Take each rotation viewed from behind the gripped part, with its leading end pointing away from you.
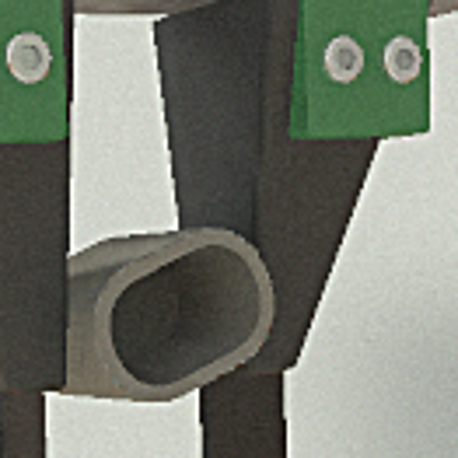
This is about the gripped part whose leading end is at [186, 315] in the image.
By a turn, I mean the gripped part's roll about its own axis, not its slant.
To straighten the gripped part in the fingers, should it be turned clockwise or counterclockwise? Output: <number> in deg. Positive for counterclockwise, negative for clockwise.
22
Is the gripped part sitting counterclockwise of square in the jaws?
No
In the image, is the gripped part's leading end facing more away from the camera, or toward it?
Toward
